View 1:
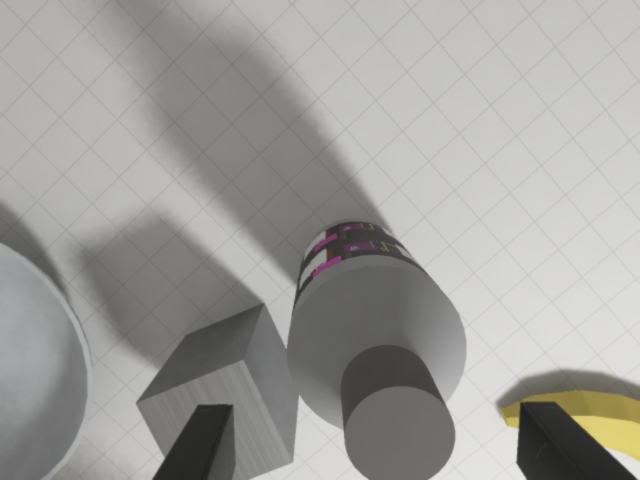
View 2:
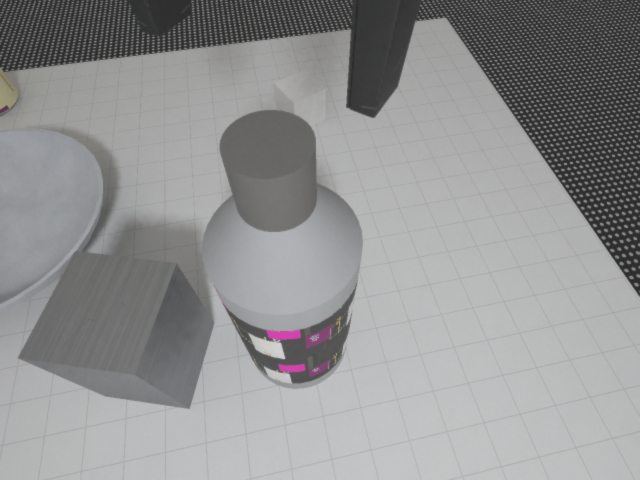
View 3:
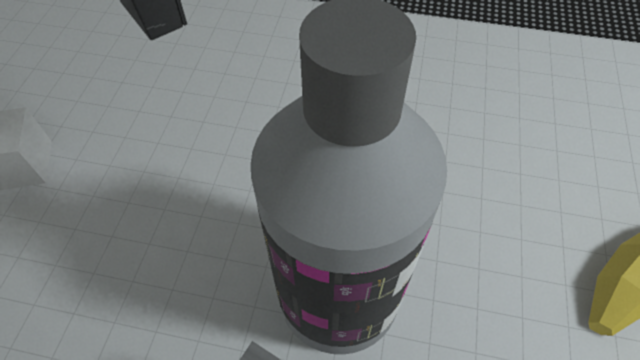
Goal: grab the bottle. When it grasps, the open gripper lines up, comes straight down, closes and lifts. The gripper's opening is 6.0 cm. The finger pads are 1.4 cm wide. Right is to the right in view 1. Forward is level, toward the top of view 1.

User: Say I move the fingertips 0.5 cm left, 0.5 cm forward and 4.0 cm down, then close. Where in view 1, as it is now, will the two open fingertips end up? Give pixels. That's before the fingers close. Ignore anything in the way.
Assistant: (242, 340) and (449, 338)

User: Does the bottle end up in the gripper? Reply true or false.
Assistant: false

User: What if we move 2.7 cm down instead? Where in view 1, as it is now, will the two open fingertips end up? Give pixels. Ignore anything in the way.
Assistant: (252, 377) and (478, 375)
